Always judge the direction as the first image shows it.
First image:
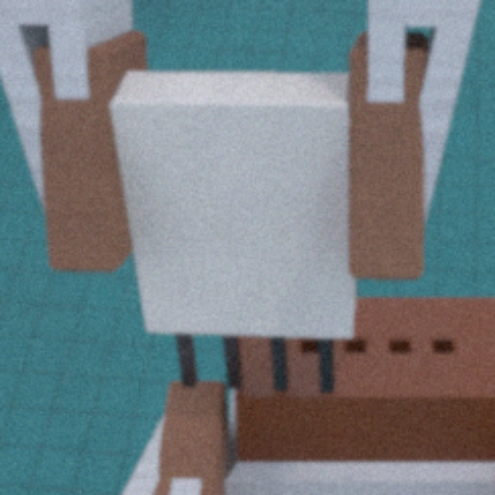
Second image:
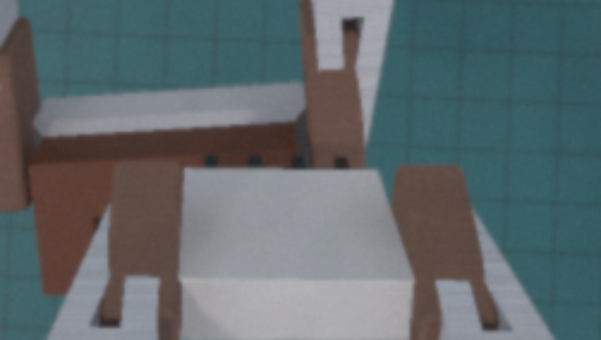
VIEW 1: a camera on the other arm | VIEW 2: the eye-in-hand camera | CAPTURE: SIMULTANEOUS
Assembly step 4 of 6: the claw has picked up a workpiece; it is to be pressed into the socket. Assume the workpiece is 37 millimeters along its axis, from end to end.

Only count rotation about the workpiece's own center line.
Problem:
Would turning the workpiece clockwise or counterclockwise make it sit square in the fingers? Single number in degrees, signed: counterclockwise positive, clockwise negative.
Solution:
0
